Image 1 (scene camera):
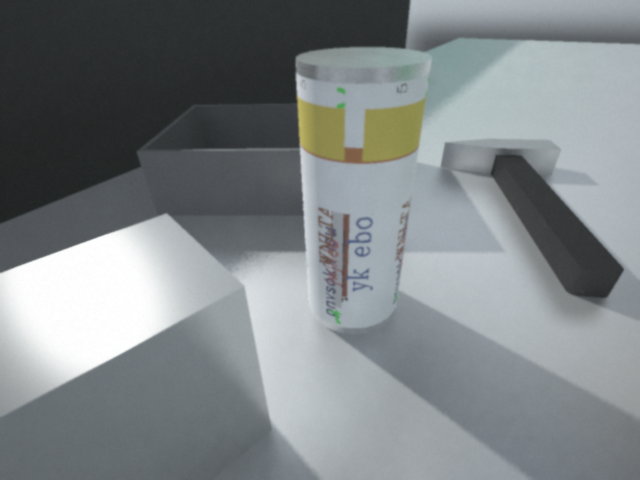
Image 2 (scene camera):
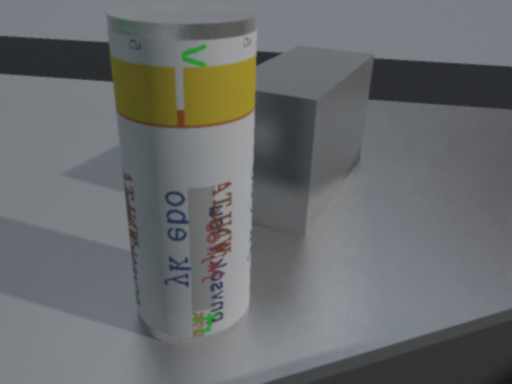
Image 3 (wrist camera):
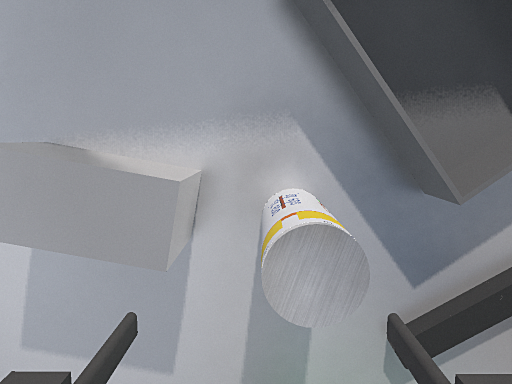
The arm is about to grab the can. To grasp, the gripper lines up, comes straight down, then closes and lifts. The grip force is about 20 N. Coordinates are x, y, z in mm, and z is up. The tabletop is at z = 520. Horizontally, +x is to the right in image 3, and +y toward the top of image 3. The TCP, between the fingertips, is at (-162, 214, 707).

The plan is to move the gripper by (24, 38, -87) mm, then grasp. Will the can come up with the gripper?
No.

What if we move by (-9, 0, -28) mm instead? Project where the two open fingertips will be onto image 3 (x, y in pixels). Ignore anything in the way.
(138, 292) and (343, 292)

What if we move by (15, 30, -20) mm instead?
(190, 226) and (412, 226)

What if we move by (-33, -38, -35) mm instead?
(94, 364) and (284, 365)
